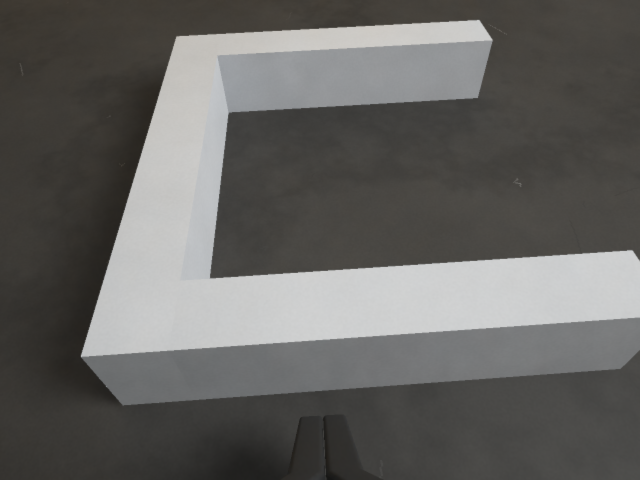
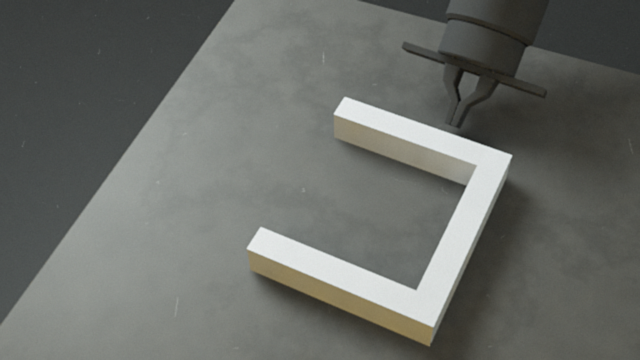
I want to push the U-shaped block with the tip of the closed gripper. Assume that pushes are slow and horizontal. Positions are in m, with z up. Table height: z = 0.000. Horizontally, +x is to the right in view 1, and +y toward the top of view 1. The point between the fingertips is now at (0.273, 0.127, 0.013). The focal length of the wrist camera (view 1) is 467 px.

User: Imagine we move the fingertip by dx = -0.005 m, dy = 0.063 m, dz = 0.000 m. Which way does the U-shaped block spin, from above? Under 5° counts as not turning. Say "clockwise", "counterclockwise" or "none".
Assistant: none

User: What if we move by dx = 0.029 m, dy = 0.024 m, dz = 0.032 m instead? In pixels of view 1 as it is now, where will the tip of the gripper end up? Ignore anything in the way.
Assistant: (459, 290)
